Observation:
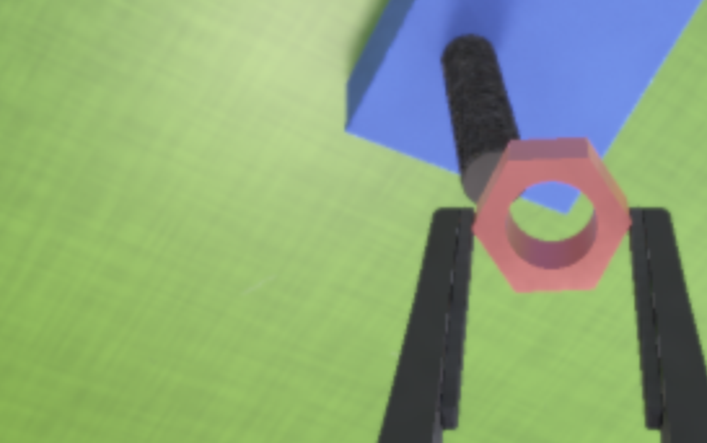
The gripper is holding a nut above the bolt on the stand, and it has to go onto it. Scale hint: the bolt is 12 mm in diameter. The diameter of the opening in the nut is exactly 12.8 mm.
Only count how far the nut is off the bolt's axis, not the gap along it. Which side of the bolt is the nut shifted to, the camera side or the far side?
The camera side, 6 mm.

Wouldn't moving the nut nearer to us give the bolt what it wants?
No

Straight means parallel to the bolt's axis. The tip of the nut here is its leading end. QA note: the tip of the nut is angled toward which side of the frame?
Right

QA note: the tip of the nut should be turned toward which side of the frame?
Left

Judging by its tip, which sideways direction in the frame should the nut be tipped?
Left

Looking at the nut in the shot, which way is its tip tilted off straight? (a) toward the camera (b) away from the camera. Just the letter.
b

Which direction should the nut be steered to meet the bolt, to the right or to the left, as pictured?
It should be steered to the left.

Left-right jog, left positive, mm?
8 mm

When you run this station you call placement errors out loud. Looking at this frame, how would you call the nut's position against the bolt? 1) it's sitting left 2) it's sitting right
2
